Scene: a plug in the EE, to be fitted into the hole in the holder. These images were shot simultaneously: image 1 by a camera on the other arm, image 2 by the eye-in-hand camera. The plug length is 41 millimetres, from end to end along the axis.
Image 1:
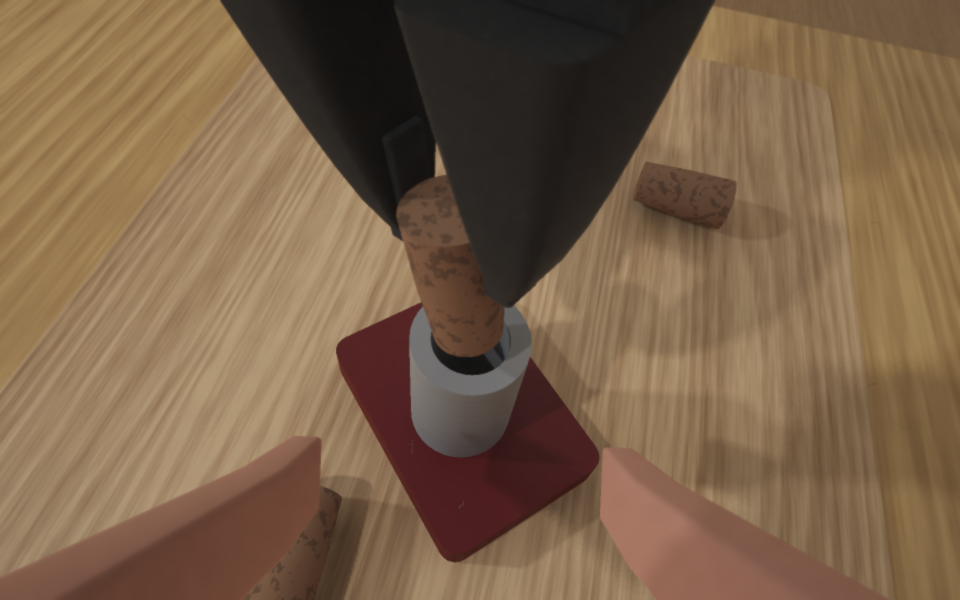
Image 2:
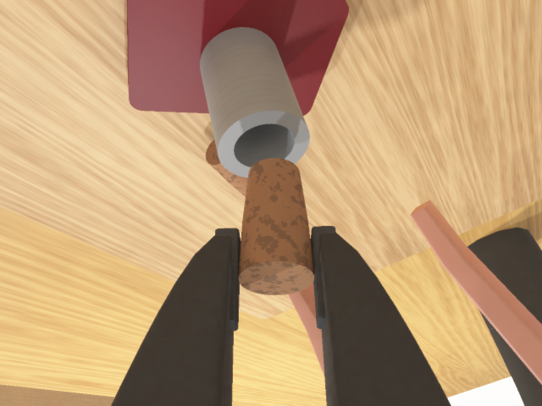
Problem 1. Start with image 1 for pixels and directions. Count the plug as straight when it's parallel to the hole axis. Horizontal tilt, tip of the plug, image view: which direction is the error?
Right

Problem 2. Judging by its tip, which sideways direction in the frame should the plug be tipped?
Left

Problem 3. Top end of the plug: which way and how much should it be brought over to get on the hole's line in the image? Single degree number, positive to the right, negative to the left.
10°

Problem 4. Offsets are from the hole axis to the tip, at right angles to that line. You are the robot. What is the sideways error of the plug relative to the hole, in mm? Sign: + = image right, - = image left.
-1.1 mm

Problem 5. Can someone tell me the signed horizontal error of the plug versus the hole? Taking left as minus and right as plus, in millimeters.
-1.1 mm

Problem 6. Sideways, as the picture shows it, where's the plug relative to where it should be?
Too far left

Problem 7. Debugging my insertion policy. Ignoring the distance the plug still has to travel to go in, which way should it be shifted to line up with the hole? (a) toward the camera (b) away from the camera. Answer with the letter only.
b

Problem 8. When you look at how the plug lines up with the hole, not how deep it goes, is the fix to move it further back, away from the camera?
Yes

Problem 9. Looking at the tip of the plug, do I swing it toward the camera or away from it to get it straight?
Away

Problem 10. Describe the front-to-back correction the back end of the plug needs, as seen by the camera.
Leaning toward the camera
